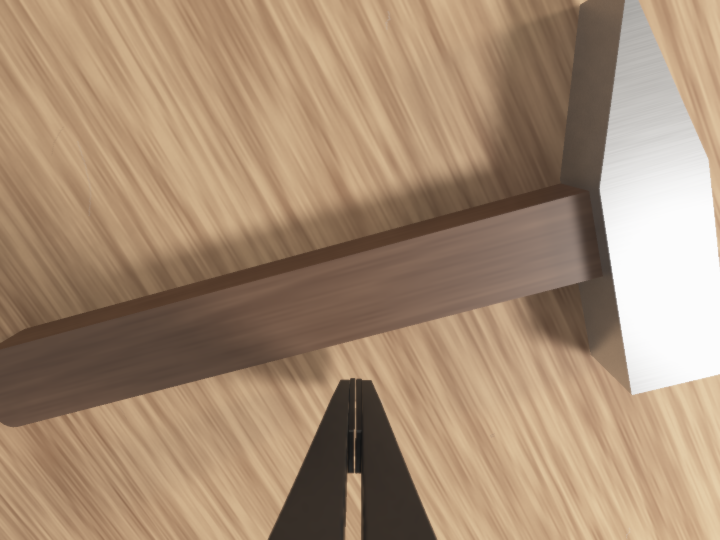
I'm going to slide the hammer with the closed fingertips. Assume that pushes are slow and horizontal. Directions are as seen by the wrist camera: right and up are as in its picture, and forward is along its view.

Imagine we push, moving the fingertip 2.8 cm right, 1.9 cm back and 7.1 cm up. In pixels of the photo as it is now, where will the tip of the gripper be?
[451, 168]

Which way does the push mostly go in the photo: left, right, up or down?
up

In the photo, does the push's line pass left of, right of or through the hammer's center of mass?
Left of it

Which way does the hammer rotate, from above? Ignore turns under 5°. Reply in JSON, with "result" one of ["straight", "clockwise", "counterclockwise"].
{"result": "clockwise"}
